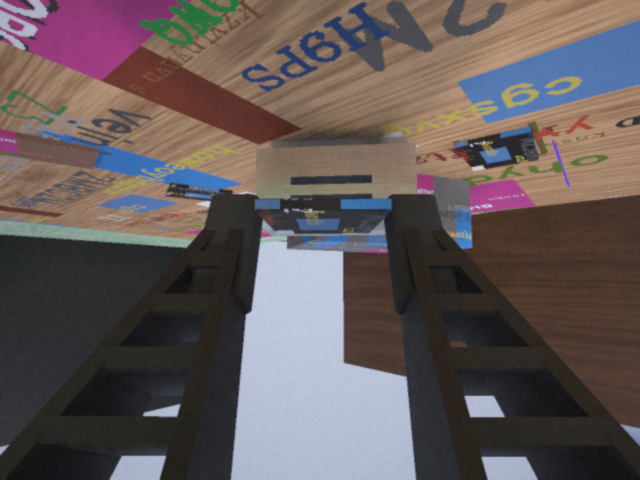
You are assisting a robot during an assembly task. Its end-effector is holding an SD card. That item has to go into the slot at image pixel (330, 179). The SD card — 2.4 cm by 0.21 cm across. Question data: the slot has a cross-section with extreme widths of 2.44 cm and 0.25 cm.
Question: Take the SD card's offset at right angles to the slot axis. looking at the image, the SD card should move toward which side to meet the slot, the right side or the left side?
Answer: the right side
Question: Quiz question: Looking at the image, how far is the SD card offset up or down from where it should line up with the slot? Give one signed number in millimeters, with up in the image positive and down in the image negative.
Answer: -17 mm
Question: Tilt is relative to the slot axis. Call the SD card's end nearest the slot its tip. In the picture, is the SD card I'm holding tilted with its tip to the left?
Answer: Yes
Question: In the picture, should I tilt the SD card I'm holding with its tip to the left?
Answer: No
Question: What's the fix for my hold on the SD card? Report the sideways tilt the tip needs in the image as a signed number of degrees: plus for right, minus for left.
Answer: 5°
